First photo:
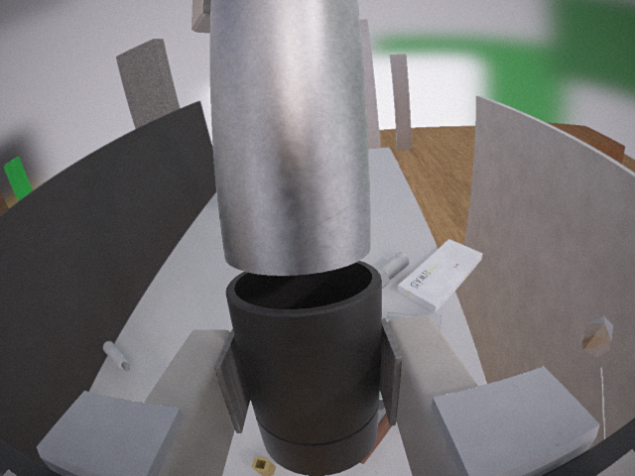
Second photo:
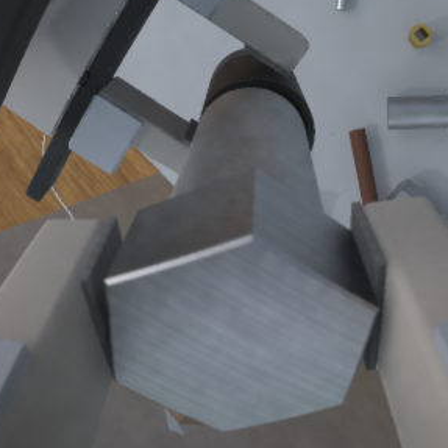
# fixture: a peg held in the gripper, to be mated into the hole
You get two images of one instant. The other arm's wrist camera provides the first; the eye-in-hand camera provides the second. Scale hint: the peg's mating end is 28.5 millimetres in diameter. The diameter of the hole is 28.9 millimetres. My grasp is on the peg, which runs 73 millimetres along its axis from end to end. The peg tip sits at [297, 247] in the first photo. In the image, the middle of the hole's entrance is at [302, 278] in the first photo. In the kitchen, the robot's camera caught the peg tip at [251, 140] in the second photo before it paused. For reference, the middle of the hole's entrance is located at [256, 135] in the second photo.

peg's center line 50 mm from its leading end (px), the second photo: [242, 251]
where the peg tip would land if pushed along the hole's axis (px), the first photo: [300, 281]

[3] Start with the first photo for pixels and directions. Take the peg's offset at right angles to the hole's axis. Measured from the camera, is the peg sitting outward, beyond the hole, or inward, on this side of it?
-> Inward

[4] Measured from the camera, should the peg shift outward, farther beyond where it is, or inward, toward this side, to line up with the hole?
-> Outward
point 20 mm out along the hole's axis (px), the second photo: [258, 165]
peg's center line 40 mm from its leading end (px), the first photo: [285, 43]
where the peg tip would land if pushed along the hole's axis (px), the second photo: [250, 131]

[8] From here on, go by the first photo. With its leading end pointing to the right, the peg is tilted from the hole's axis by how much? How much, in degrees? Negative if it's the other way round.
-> -1
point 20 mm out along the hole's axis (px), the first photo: [293, 181]

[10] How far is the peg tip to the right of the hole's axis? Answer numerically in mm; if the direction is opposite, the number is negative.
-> -0.5

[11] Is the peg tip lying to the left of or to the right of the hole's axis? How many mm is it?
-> left, 0.5 mm

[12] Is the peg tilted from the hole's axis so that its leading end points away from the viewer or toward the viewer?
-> away
